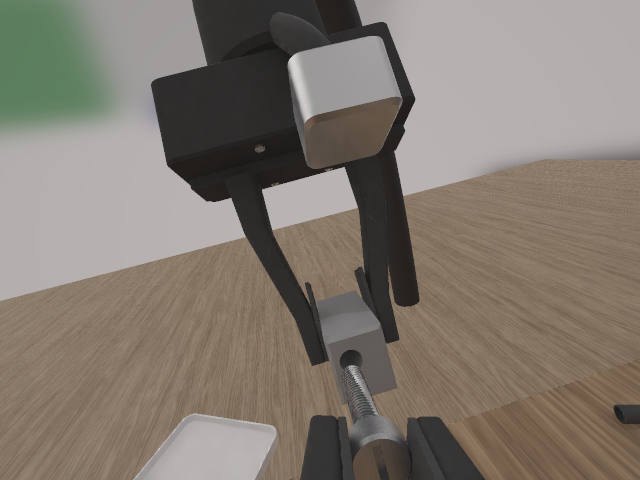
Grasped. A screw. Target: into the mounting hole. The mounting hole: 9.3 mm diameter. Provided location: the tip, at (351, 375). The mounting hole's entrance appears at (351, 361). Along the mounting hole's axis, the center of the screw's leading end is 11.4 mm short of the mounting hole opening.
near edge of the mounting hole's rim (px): (347, 350)
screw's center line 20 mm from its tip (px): (363, 409)
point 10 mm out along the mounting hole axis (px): (355, 373)
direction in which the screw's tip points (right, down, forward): [-0.06, -0.07, 1.00]
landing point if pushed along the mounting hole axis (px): (347, 360)
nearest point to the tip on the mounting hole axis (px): (356, 375)
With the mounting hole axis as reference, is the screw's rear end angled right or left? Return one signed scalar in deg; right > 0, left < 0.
0
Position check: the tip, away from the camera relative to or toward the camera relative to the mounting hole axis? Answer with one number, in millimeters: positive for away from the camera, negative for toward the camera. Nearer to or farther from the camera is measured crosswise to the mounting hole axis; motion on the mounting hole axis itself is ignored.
-1
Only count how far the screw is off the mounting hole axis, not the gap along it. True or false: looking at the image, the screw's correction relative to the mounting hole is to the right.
True
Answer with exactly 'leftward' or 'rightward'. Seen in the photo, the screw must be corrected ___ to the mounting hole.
rightward
